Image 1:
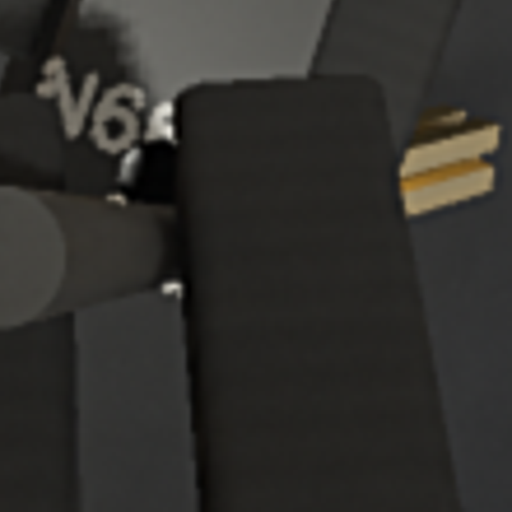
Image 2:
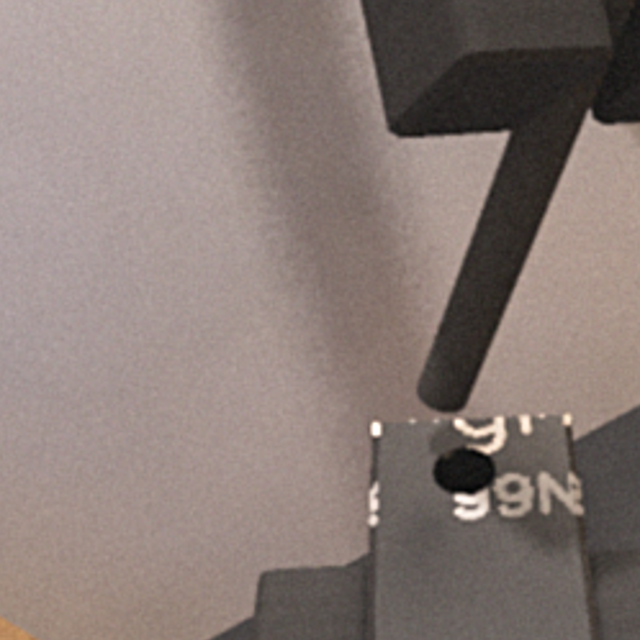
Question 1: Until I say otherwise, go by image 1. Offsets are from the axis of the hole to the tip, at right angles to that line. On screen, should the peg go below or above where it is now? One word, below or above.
above

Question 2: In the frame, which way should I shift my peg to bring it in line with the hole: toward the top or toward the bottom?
top

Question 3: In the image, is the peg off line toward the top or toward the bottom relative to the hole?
Toward the bottom

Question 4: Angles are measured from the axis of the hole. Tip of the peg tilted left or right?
Right

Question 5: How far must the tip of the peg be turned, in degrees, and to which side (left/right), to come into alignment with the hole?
20 degrees, left

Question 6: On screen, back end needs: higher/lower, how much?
Lower, 3°
